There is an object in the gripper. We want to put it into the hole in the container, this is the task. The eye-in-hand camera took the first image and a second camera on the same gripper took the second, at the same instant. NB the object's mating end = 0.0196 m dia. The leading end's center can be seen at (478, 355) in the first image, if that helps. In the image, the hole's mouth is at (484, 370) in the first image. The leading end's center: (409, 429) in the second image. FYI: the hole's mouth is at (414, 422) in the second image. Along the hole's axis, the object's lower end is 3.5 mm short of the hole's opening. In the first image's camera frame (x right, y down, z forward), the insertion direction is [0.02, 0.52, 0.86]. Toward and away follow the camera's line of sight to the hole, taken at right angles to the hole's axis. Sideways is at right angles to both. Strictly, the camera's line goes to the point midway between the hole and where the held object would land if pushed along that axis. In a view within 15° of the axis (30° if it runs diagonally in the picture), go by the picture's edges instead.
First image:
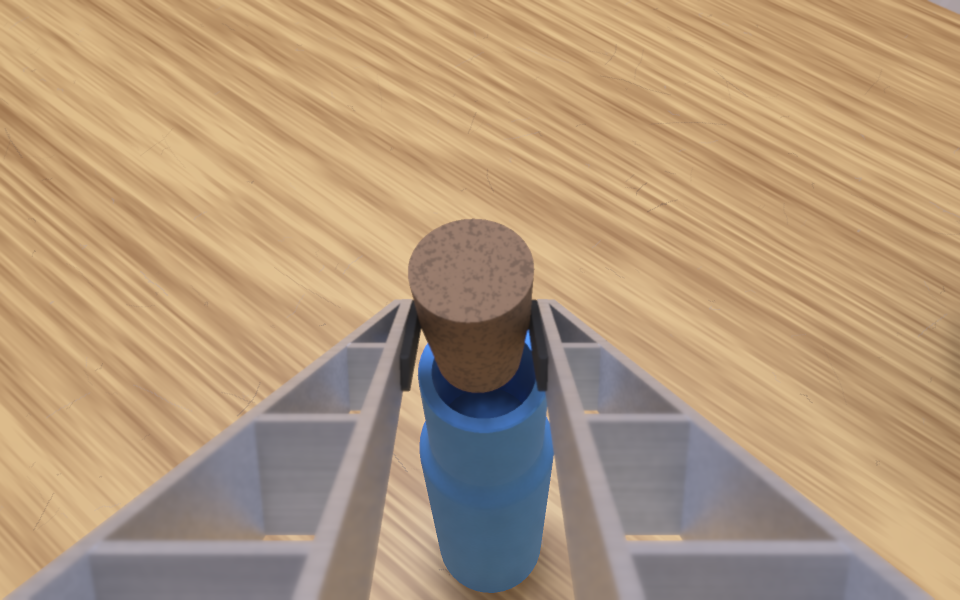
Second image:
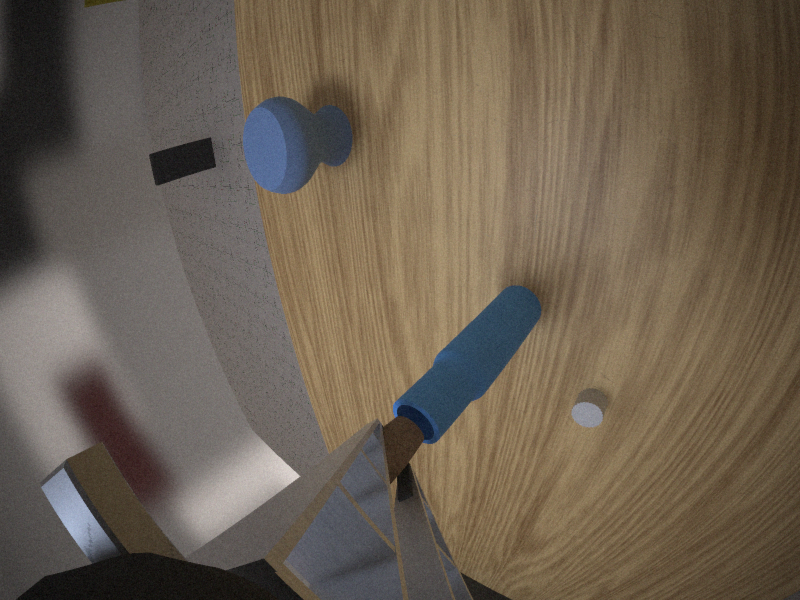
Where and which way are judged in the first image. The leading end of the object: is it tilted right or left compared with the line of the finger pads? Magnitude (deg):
right, 3°

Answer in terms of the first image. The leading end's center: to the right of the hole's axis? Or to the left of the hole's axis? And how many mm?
left, 1 mm

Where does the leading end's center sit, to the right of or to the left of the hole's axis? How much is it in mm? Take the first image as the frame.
left, 1 mm

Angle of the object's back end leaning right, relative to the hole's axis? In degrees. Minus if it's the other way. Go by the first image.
-1

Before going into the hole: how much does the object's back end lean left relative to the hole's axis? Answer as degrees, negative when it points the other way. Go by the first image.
1

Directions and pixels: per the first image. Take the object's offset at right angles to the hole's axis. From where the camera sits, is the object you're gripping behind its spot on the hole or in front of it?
Behind

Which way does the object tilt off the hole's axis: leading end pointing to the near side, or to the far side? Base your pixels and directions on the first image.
near side
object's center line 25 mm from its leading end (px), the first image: (471, 281)
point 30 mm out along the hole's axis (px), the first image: (481, 287)
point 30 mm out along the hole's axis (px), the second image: (369, 468)
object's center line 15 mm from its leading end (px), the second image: (387, 452)
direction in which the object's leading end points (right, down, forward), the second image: [0.63, -0.46, 0.63]
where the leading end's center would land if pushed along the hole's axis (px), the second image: (414, 424)
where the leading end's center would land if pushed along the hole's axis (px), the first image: (479, 363)

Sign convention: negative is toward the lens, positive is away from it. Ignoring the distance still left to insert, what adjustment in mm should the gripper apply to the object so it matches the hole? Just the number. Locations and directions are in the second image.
-2

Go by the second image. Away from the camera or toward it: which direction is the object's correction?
Toward the camera.

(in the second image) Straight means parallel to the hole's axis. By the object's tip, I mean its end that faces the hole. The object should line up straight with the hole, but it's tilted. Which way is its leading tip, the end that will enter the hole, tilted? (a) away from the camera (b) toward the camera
b

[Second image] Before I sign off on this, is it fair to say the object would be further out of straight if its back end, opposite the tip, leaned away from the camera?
Yes
